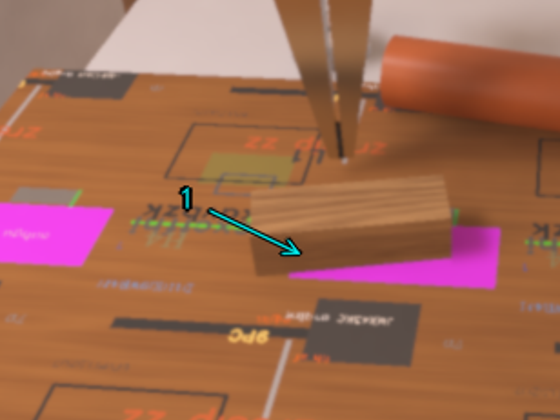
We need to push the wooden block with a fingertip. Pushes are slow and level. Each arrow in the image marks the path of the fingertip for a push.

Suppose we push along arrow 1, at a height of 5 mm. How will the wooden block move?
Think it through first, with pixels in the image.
The push goes from (210, 210) to (298, 253).
In the image, it goes mostly right.
The center of mass is at (351, 224). Projected to the push's height, it's at (352, 236).
The push's line passes below the center of mass.
Pushing right, below the center of mass, turns it counterclockwise.
Answer: It slides, and turns counterclockwise by about 20° (seen from above).
